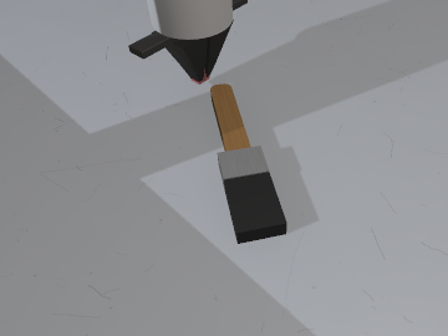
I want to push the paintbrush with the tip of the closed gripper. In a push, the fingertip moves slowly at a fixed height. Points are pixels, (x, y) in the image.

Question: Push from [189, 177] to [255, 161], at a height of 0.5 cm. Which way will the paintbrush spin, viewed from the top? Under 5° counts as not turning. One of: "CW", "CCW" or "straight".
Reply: CCW
